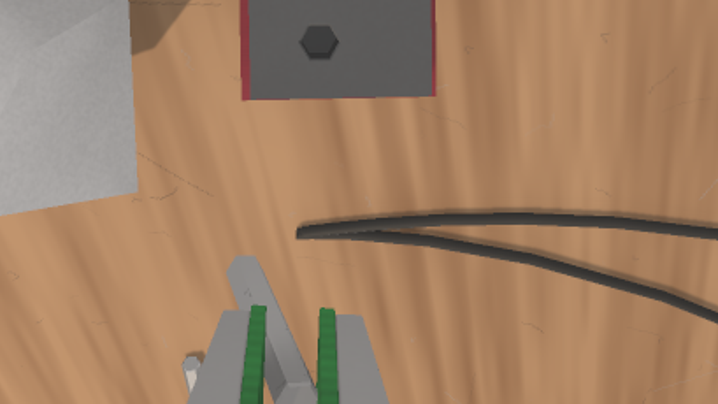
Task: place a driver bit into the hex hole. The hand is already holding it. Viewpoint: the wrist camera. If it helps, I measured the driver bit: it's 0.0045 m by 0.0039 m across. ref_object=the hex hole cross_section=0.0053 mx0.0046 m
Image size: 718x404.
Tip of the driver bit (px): (244, 270)
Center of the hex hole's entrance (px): (319, 42)
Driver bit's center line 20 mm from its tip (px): (273, 342)
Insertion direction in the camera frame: [-0.02, -0.07, 1.00]
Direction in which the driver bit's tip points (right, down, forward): [-0.19, -0.11, 0.98]
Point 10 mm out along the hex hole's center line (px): (322, 54)
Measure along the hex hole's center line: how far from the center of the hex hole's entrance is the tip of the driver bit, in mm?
Can't tell exactly when looking along the axis: about 12 to 30 mm. A look from the side would settle it.
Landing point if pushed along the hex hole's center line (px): (249, 204)
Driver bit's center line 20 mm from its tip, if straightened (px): (239, 336)
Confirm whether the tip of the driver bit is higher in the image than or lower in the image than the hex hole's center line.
Lower
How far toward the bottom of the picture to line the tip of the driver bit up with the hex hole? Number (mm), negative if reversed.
-23
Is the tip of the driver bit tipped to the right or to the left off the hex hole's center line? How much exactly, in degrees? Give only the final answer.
Left, 10 degrees
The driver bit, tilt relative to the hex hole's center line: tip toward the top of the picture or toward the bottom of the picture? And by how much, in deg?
Up, 2 degrees
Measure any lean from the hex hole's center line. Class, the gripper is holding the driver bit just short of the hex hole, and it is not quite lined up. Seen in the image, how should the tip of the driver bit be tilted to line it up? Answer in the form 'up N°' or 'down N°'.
down 2°
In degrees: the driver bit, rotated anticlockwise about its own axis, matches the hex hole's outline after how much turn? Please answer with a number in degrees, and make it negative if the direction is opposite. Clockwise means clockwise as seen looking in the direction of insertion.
3
